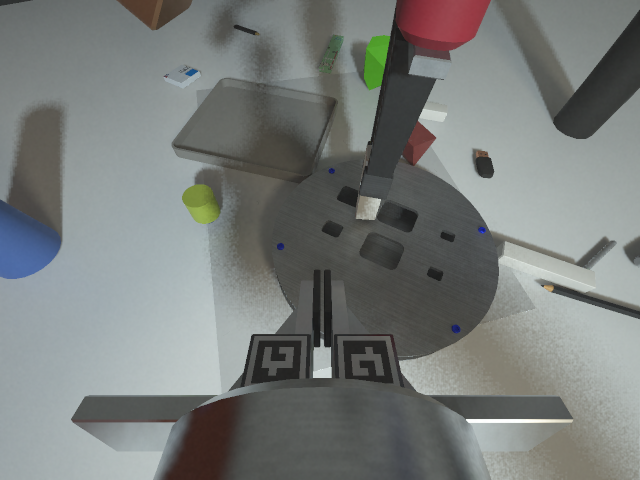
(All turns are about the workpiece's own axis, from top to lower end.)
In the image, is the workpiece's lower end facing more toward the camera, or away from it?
away
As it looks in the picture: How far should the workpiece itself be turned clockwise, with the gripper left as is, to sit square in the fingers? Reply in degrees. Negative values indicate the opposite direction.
4
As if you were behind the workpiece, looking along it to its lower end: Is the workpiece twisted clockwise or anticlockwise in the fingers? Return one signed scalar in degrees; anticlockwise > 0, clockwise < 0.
4
